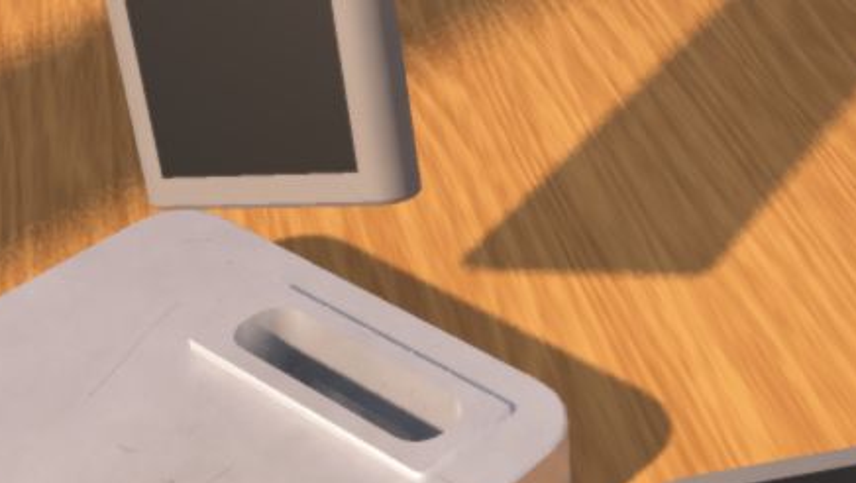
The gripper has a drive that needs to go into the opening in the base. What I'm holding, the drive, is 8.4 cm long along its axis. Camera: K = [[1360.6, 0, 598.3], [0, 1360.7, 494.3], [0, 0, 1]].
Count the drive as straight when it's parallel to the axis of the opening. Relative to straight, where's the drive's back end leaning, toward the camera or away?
It's leaning away from the camera.
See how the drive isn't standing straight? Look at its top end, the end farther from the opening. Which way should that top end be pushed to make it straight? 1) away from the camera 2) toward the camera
2
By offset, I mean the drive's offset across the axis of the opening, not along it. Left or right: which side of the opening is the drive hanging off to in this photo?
left
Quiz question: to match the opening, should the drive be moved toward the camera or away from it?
Toward it
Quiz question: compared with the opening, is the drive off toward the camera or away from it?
Away from it
